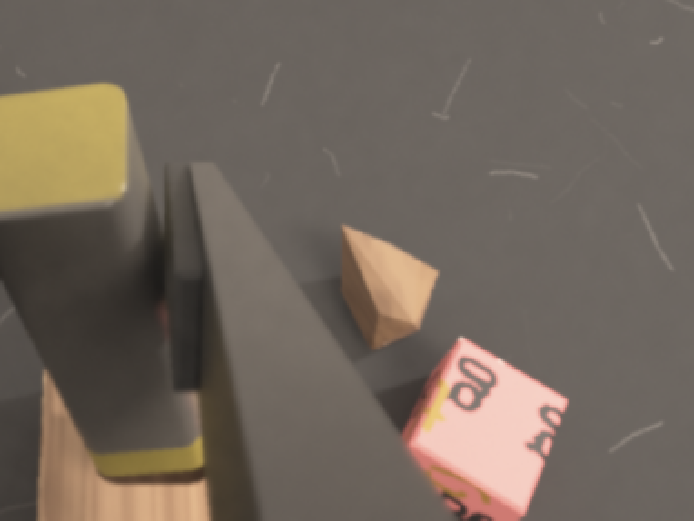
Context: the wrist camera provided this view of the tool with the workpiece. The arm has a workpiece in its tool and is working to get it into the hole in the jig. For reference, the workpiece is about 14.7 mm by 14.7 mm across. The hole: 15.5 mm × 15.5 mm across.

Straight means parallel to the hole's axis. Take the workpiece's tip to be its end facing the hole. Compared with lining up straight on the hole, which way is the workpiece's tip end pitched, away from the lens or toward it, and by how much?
Toward the lens, 2.1°

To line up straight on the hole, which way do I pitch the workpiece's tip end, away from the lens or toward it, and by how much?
Away from the lens, 2.1°

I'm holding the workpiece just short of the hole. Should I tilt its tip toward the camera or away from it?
Away from the camera.

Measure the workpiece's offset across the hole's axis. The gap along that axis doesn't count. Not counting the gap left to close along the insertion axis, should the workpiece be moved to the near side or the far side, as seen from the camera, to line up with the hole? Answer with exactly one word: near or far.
far

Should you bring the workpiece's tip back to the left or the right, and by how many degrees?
The left, 11.5°

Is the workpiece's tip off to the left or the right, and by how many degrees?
The right, 11.5°
